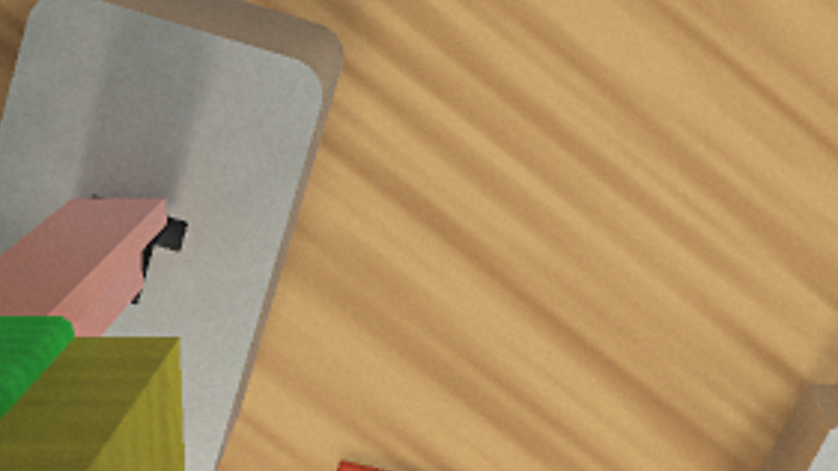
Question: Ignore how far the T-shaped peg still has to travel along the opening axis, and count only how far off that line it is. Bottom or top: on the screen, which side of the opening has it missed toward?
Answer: top
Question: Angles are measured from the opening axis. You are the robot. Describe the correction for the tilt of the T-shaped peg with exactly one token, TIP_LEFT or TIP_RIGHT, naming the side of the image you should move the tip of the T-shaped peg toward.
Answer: TIP_LEFT
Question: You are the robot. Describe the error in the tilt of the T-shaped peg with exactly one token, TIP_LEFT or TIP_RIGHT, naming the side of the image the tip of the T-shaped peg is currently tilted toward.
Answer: TIP_RIGHT
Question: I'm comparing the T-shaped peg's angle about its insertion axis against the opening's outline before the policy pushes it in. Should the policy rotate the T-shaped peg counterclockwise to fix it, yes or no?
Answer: No.
